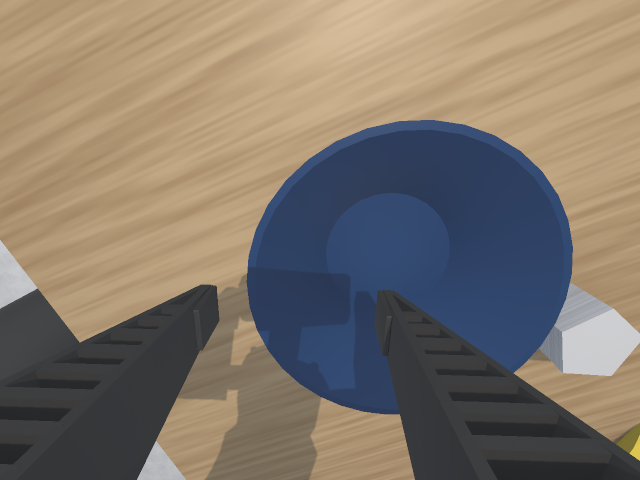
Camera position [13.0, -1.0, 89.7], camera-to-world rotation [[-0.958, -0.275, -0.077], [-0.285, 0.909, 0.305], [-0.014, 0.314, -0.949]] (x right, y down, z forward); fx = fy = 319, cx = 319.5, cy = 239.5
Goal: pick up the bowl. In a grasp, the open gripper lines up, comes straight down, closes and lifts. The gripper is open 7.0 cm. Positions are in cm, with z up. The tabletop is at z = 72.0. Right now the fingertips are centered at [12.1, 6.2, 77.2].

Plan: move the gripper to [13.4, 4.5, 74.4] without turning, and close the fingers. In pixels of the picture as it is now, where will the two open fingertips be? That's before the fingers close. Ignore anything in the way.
[216, 240] and [354, 244]

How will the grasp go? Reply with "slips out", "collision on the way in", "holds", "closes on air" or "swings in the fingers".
swings in the fingers

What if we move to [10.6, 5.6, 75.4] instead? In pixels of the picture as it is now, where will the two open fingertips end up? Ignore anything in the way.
[261, 282] and [403, 286]

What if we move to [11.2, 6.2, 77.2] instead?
[238, 308] and [395, 313]

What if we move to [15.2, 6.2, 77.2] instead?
[150, 285] and [310, 289]

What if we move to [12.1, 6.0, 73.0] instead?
[242, 262] and [366, 266]

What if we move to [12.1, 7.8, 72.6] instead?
[237, 286] and [355, 290]

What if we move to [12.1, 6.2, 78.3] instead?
[210, 316] and [379, 321]
